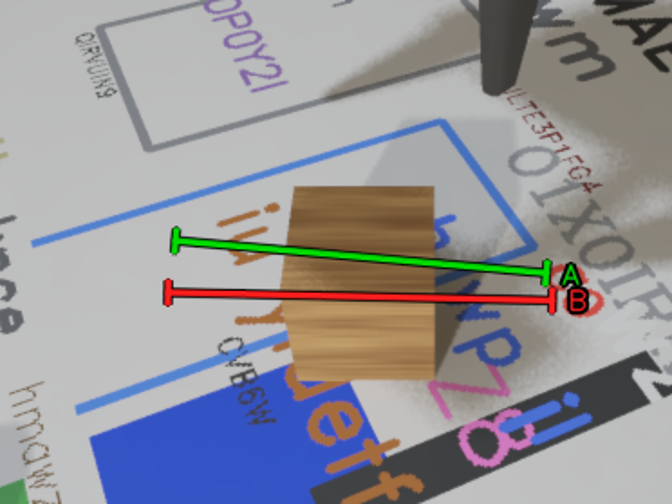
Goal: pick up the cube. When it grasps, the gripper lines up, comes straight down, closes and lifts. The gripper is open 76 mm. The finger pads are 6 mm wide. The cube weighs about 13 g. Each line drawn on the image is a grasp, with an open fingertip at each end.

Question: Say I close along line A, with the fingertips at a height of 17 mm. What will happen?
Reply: It's held firmly, and lifts cleanly.
